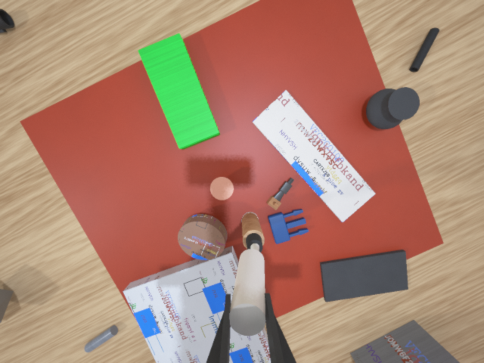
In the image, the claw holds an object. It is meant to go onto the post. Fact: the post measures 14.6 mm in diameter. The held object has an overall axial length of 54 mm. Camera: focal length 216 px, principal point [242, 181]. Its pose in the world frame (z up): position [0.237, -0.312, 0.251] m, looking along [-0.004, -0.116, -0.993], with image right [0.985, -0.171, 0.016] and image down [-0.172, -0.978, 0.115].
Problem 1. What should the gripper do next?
Tilt the object's tail end 6° right and 3° toward the camera, pivoting on its leading end. Move the object 3.9 mm right and 0.6 mm away from the camera. Then slide it straight on.

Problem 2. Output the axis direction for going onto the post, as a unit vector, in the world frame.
[0.00, 0.00, -1.00]

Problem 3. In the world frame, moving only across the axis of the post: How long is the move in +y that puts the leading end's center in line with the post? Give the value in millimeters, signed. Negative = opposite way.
-0.7

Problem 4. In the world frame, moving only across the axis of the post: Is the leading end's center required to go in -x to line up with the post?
no

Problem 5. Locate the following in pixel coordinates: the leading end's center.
[251, 260]

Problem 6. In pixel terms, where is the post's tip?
[255, 252]

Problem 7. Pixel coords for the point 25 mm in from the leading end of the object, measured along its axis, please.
[250, 281]

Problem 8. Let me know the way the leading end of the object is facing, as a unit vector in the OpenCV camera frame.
[0.09, -0.17, 0.98]

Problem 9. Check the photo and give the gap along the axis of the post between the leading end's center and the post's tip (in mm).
12.1 mm

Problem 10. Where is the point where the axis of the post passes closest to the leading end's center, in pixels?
[257, 260]

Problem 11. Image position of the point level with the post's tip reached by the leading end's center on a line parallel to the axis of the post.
[250, 252]
